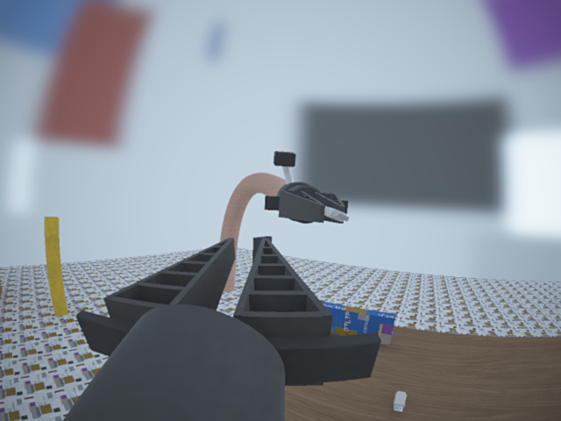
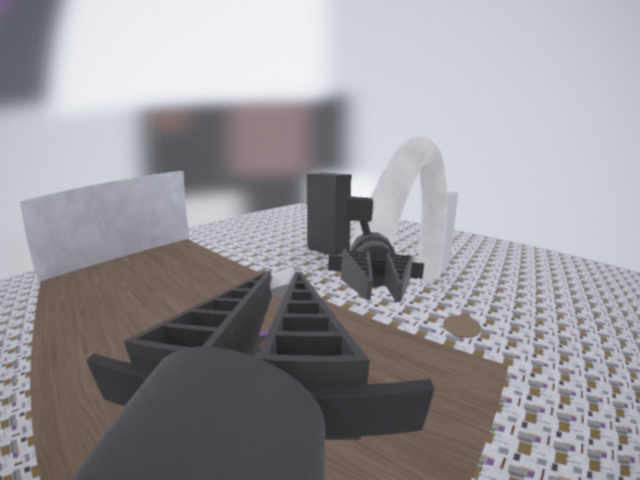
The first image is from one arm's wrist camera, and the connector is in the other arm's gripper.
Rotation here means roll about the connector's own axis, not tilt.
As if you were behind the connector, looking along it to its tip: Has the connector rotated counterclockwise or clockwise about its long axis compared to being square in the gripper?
Counterclockwise
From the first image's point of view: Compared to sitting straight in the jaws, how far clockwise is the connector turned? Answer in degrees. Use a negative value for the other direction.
18.5
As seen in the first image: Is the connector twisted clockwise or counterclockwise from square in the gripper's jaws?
Clockwise
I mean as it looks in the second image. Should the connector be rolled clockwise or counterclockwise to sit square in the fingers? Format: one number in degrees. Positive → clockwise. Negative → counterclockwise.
18.5
